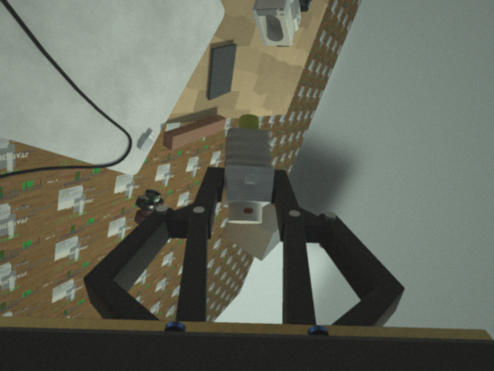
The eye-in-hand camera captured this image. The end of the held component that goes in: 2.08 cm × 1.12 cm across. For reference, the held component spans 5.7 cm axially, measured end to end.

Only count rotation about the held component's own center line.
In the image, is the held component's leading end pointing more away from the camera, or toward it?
Away
